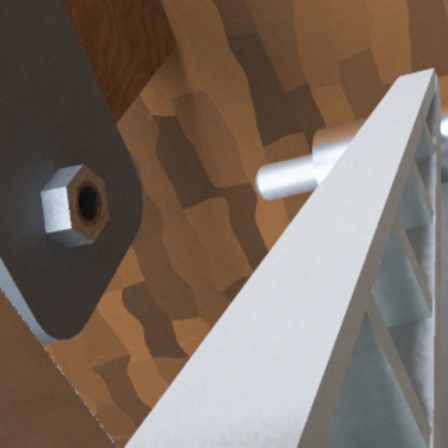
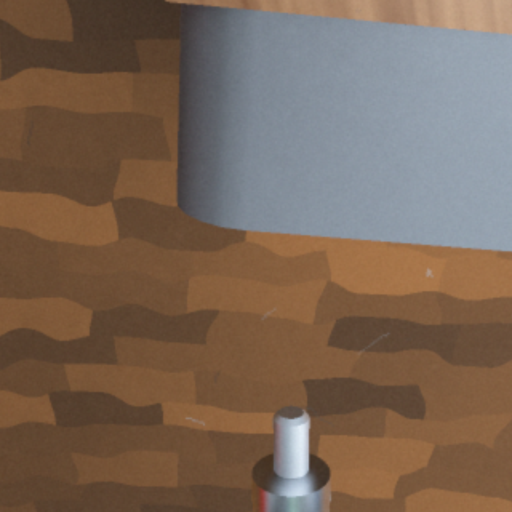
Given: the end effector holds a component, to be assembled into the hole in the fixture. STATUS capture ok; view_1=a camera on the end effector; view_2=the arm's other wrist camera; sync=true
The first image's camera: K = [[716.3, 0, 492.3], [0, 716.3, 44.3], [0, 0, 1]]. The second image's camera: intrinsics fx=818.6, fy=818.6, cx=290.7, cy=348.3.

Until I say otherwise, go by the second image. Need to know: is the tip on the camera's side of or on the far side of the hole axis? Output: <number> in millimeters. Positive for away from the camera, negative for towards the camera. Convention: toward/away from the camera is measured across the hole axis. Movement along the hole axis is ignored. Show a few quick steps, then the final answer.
The second image: tip at (291, 412), hole at (306, 216)
The first image: tip at (261, 184), hole at (88, 203)
Let g be the gap along the axis, d the offset away from the second image's camera, and s the offset to the right in the second image
s ≈ 0.8 mm
In the second image it looks 29.3 mm out along the axis: 0.94 g - 0.35 d = 29.3
In the first image it looks 23.3 mm out along the axis: 0.87 g + 0.41 d - 0.28 s = 23.3
Solving: g = 29.3 mm, d = -4.9 mm
Final answer: -4.9

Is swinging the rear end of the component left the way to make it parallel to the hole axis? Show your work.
Tip at (291, 412)
10 mm back along its center line: (291, 467)
If it were straight, that would be at (285, 464)
The difference has a component of 5.9 px right
At about 6.37 px/mm, that's 5.9 / 6.37 = 0.9 mm
Its rear end leans asin(0.9 / 10) = 5° that way, so its tip points left
Final answer: Yes

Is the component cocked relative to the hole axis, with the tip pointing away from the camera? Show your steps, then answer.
Tip at (291, 412)
10 mm back along its center line: (291, 467)
If it were straight, that would be at (285, 464)
The difference has a component of 2.2 px towards the camera
At about 3.96 px/mm, that's 2.2 / 3.96 = 0.6 mm
Its rear end leans asin(0.6 / 10) = 3° that way, so its tip points away from the camera
Final answer: Yes

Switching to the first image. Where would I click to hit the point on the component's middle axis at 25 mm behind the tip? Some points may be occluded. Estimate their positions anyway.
(415, 147)

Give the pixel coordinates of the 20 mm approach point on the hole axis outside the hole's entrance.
(211, 179)

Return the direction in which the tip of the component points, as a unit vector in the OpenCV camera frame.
[-0.97, 0.24, 0.07]

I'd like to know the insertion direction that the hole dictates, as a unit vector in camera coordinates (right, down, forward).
[-0.98, 0.19, -0.02]

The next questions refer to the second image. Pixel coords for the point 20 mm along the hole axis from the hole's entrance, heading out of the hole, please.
(293, 341)

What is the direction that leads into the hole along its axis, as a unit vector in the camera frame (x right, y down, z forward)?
[0.09, -0.86, -0.50]

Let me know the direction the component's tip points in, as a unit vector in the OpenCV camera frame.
[0.00, -0.90, -0.44]

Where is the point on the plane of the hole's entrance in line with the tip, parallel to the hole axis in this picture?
(310, 230)

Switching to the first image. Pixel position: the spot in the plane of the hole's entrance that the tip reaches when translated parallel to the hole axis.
(73, 221)
